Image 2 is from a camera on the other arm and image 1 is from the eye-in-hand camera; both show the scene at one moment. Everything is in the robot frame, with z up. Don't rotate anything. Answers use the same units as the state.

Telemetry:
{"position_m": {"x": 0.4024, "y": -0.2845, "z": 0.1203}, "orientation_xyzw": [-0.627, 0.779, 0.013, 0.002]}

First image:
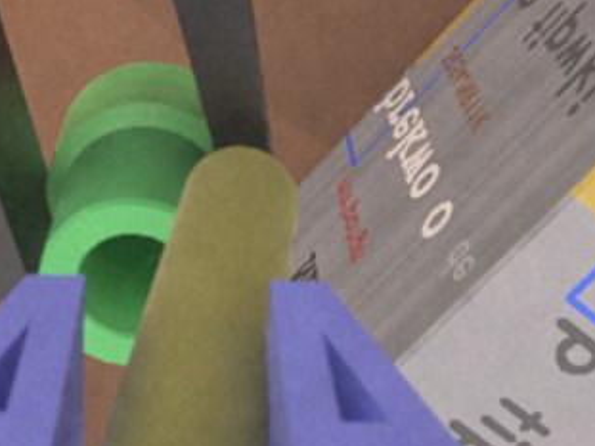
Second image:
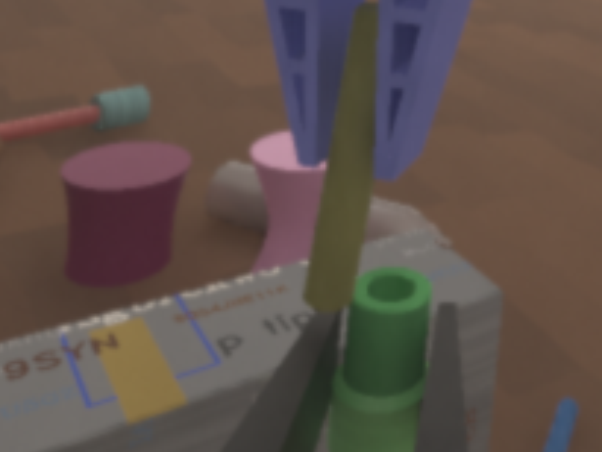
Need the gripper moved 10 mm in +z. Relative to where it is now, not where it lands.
{"x": 0.0000, "y": 0.0000, "z": 0.0100}
